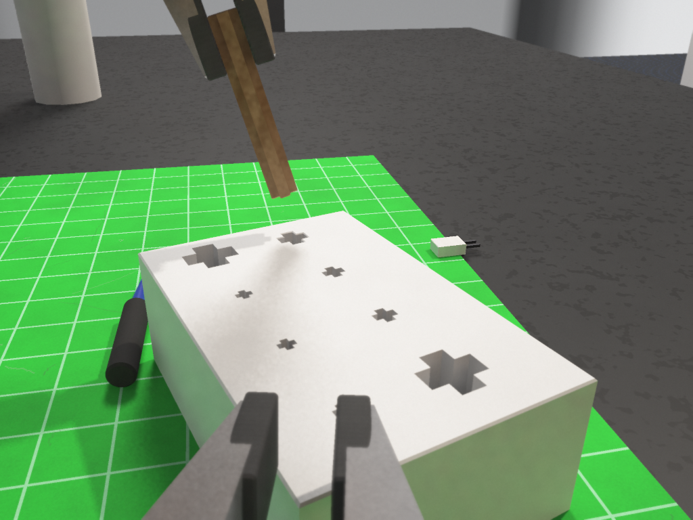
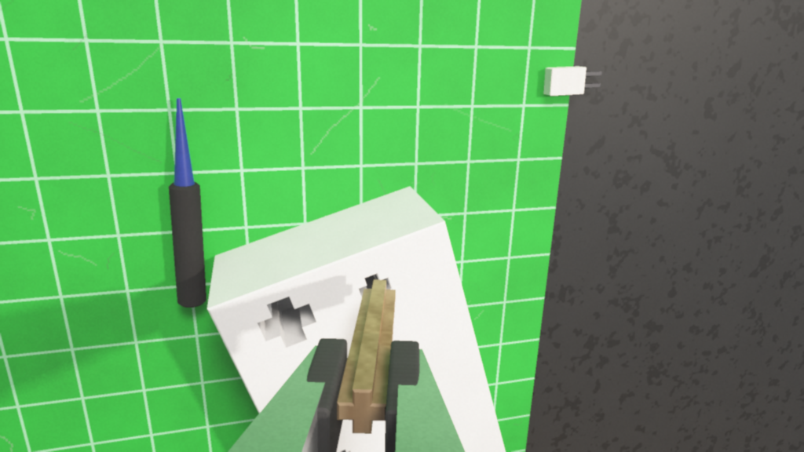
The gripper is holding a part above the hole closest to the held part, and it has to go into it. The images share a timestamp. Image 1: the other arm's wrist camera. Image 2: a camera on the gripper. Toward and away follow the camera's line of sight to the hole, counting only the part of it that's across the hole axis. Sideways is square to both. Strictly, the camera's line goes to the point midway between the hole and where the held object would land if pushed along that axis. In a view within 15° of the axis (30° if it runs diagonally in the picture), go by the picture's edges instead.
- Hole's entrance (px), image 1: [292, 237]
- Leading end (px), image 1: [284, 193]
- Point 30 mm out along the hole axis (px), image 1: [290, 163]
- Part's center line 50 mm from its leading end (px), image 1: [239, 64]
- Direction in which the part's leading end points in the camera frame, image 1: [0.28, 0.88, 0.39]
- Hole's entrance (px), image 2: [375, 289]
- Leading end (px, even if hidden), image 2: [379, 294]
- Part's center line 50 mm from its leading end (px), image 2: [368, 369]
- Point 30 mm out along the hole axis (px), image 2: [395, 331]
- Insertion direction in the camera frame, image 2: [-0.25, -0.33, 0.91]
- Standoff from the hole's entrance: 16.0 mm
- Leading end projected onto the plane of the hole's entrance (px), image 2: [370, 274]
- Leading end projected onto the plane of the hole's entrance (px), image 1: [285, 231]
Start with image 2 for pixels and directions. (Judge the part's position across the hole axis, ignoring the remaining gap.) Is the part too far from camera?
No
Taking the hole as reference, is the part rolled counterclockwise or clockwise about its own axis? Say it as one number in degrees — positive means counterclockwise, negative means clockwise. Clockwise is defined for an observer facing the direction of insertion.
-18
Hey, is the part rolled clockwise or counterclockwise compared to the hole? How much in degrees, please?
Clockwise, 18°
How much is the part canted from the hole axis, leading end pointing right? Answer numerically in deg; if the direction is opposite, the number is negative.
+12
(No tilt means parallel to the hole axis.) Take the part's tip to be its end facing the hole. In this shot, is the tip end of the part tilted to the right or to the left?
It's tilted to the right.
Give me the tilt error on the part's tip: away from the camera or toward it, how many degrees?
Away from the camera, 12°
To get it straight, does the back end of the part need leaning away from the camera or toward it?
Away from the camera
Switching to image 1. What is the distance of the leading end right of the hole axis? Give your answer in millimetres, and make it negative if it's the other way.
-2.6
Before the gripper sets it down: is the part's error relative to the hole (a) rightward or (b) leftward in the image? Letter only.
b
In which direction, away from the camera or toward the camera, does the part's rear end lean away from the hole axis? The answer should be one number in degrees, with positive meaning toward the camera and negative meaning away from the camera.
-4
